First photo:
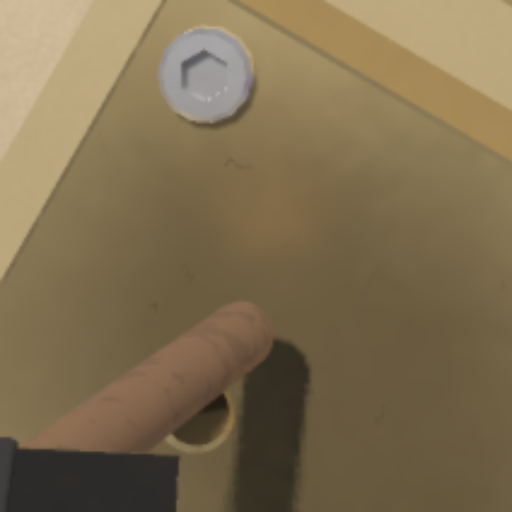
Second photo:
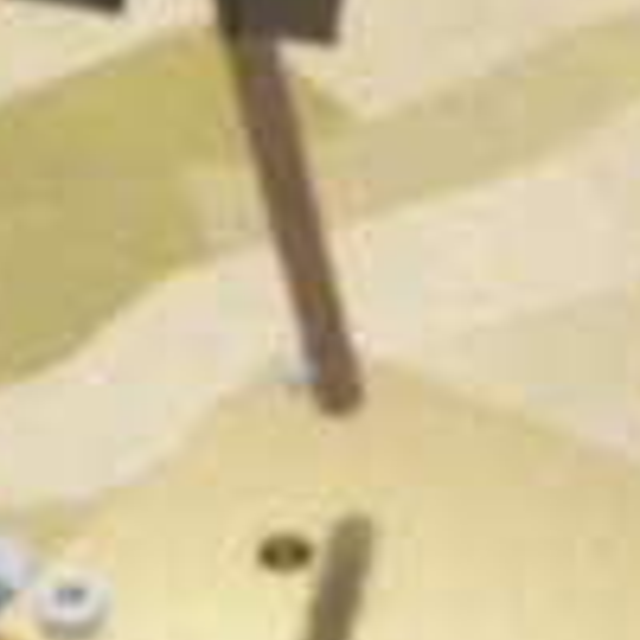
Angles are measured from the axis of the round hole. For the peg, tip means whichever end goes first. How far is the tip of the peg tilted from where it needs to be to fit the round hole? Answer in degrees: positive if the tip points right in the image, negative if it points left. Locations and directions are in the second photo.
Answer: +9°
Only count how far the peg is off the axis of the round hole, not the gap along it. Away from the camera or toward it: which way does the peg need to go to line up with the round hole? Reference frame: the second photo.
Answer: toward
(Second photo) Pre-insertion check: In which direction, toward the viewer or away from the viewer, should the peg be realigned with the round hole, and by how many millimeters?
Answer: Toward the viewer, 7 mm
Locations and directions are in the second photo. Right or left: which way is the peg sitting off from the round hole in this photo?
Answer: right
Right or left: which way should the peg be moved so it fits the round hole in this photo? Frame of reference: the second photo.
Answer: left
